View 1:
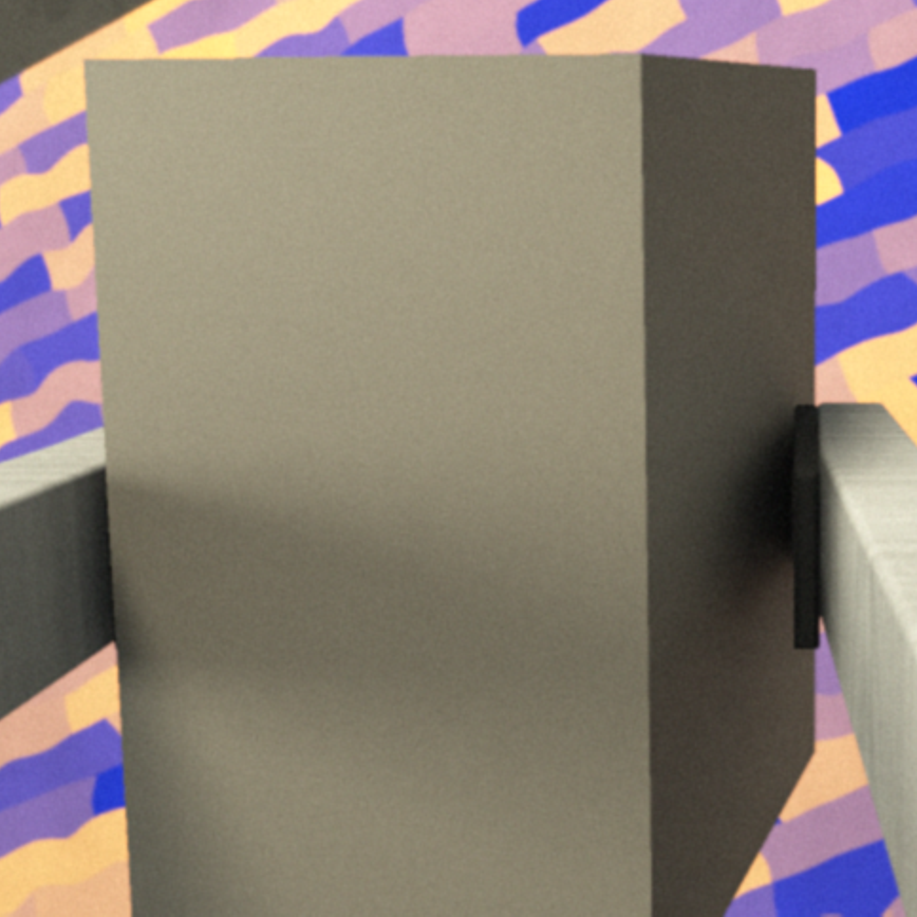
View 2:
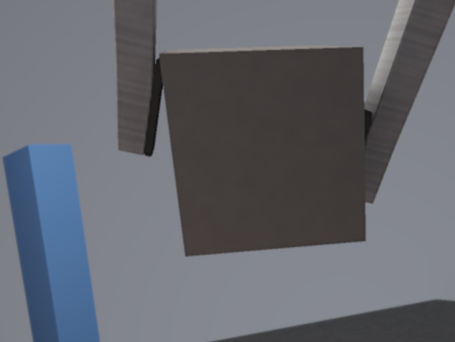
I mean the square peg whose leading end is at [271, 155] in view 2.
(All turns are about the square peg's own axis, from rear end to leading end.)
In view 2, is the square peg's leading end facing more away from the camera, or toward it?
toward
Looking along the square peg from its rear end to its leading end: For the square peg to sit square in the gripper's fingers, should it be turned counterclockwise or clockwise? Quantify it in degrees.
15.6 deg counterclockwise
